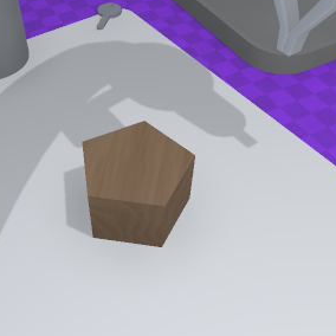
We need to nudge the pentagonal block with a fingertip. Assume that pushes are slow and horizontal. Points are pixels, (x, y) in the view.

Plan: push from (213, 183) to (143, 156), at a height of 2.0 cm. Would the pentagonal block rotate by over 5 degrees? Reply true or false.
true

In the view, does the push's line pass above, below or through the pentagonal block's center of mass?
Above it

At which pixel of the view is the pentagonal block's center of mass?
(135, 184)
